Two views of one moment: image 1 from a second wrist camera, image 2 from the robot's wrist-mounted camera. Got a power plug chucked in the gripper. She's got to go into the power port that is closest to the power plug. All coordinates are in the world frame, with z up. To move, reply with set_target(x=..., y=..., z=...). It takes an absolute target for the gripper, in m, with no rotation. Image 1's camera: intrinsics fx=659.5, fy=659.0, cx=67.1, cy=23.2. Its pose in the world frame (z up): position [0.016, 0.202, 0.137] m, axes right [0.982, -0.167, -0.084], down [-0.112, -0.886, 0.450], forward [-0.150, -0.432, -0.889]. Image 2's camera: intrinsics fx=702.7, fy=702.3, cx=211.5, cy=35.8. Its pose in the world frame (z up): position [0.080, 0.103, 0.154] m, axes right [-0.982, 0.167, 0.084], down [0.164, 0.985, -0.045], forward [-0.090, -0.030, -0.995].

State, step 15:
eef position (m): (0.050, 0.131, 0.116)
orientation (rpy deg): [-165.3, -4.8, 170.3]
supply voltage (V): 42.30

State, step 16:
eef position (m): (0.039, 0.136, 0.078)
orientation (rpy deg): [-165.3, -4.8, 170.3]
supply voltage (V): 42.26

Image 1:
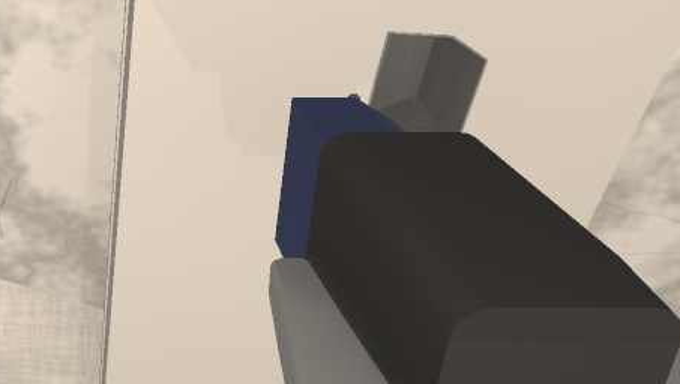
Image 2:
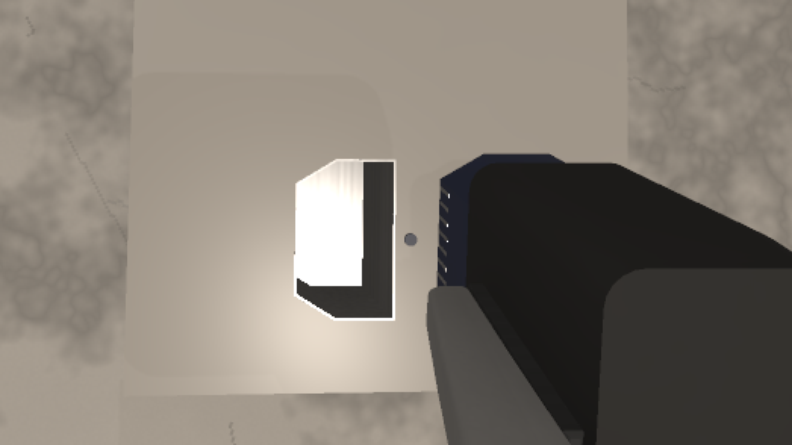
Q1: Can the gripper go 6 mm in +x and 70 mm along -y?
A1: set_target(x=0.045, y=0.066, z=0.078)
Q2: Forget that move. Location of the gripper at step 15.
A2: (0.050, 0.131, 0.116)
